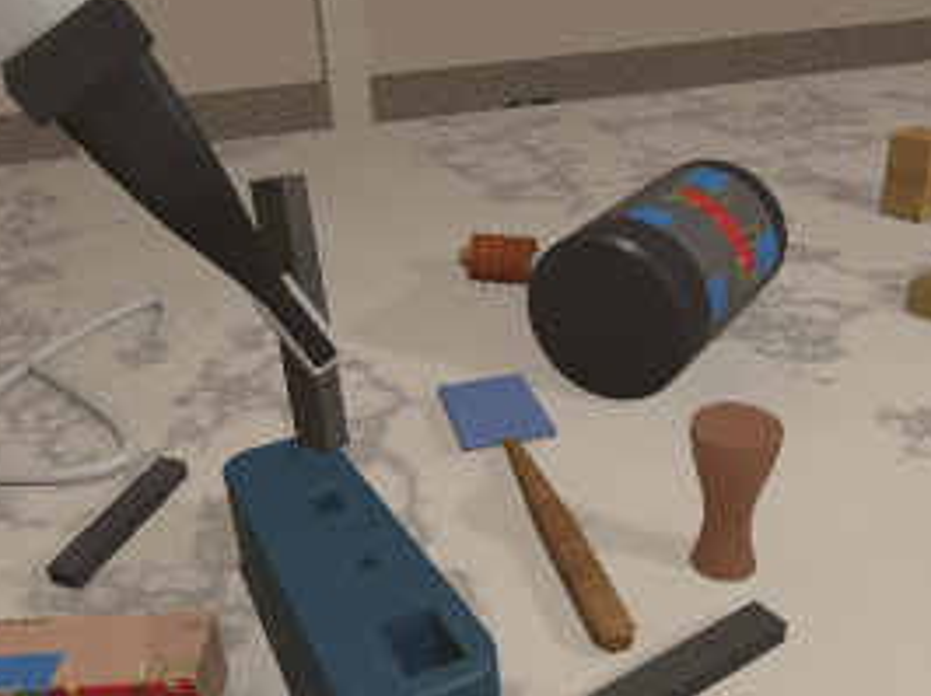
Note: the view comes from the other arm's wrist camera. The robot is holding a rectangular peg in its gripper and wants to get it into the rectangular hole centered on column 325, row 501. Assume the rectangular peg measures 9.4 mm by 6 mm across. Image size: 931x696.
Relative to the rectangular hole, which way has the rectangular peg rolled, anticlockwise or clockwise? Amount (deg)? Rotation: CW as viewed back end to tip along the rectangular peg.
Unclear from this view: somewhere between 10° anticlockwise and 46° anticlockwise. A closer look or another angle would help.
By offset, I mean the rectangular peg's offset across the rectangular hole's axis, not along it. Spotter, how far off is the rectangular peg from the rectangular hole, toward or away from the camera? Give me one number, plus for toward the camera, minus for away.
+17 mm
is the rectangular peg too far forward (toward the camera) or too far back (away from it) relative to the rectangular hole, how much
too far forward, 17 mm
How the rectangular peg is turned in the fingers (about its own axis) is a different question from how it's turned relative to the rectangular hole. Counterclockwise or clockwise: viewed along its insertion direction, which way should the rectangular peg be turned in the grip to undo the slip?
It should be turned clockwise in the grip.
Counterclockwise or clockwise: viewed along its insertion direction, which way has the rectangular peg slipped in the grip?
It has slipped counterclockwise in the grip.
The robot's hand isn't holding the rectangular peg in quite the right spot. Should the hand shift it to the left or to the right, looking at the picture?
It should shift it to the left.
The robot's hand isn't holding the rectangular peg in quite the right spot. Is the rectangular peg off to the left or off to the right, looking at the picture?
It's off to the right.
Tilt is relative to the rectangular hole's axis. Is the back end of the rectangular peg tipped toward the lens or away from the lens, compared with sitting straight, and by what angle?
Away from the lens, 7°
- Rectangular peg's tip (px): (324, 446)
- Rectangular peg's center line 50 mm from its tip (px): (280, 201)
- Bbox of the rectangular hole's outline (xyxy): [305, 488, 345, 515]
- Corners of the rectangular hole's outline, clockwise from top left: (305, 496), (332, 488), (345, 507), (317, 515)
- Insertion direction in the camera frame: [0.11, 0.92, 0.37]
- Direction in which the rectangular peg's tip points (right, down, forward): [0.14, 0.96, 0.26]
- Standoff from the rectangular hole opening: 22 mm
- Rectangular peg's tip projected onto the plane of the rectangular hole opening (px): (339, 539)
